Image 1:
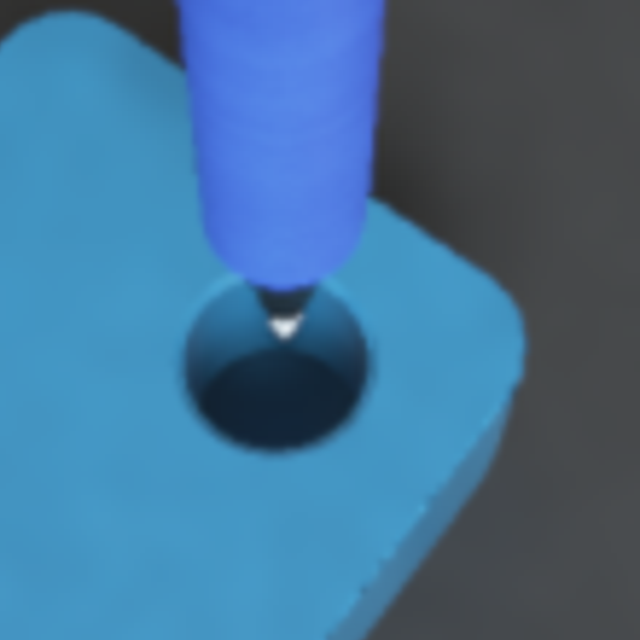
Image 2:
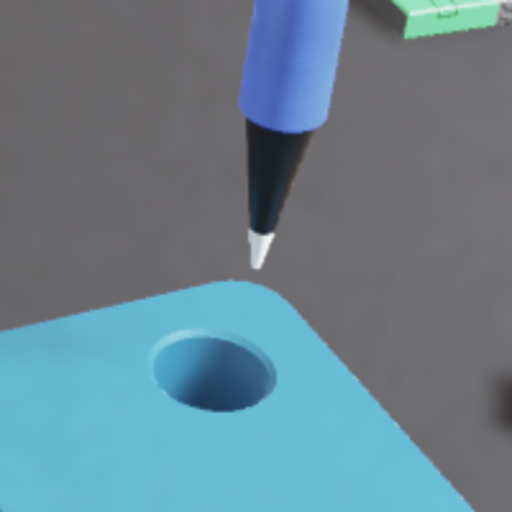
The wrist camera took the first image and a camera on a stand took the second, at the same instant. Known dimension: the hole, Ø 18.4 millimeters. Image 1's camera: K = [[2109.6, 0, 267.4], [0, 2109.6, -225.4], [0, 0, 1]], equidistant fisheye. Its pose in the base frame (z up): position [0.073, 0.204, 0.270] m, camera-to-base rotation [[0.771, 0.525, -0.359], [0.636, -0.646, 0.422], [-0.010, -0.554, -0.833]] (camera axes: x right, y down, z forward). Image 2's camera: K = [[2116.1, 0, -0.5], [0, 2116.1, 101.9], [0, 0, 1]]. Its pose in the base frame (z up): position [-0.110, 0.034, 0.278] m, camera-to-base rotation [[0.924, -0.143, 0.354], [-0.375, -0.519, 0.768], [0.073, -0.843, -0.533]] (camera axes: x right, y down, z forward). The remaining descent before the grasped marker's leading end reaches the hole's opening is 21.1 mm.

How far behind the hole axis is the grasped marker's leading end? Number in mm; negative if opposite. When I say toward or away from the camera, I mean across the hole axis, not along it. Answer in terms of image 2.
-0.3
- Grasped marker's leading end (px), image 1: x=284, y=327
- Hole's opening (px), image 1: x=276, y=358
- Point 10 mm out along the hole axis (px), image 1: x=275, y=326
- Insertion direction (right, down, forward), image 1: [0.01, 0.55, 0.83]
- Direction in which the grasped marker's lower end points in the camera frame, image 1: [0.01, 0.55, 0.83]
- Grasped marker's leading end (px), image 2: x=255, y=266
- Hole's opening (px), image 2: x=211, y=369
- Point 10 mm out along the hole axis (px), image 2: x=220, y=318
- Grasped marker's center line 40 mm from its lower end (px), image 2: x=295, y=37
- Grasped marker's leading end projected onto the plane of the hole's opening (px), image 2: x=236, y=374
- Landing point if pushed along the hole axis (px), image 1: x=285, y=395
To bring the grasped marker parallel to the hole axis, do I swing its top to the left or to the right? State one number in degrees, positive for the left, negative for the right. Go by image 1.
0
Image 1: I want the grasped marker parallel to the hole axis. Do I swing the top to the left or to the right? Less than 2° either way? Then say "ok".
ok
